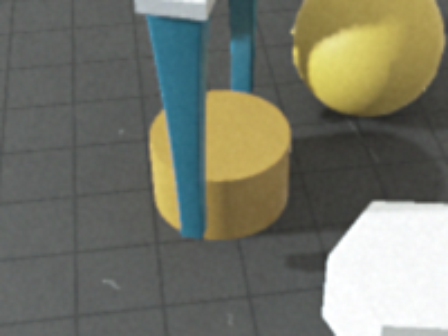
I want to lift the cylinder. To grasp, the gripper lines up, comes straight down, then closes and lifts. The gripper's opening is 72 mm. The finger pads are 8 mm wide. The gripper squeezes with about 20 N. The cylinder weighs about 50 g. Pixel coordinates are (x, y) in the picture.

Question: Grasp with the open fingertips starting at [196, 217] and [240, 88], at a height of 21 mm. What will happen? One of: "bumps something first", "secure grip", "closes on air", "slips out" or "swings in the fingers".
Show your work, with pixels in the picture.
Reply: Way in: clear.
The fingers overlap it by 8 mm from their tips.
Width at the pads: 49 mm
Once gripped, the pads press on it head-on.
Weight: about 50 g
Center of mass: [220, 163], 1 mm horizontally from the middle of where it's gripped
The pads can hold that.
Answer: secure grip
